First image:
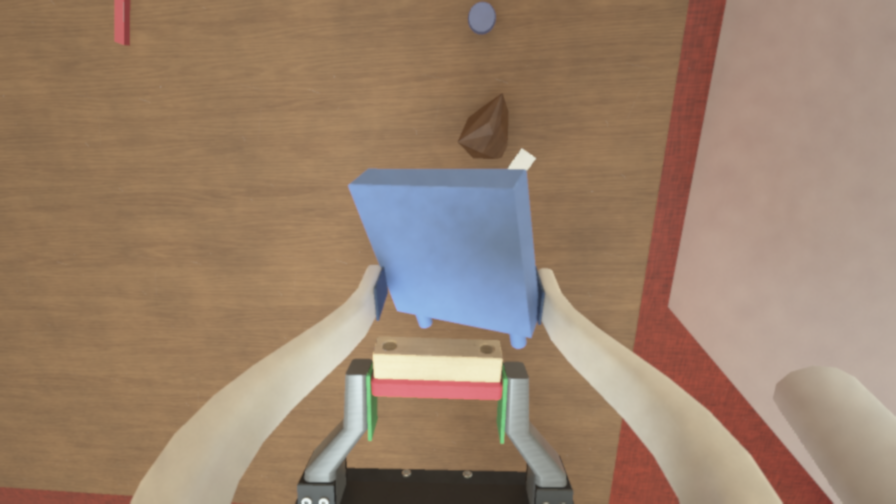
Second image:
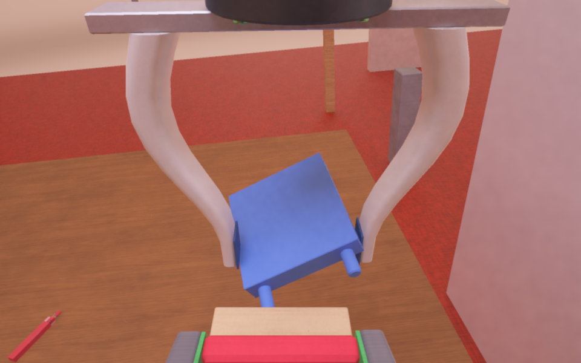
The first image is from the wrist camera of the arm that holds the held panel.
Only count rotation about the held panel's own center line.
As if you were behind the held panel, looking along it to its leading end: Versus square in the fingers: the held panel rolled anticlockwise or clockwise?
clockwise

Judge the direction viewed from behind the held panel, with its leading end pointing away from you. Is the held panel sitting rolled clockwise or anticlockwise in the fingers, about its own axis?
clockwise

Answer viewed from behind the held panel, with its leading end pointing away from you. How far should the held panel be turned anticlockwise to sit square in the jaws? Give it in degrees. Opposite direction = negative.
23

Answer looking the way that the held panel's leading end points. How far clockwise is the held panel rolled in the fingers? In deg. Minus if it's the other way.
23
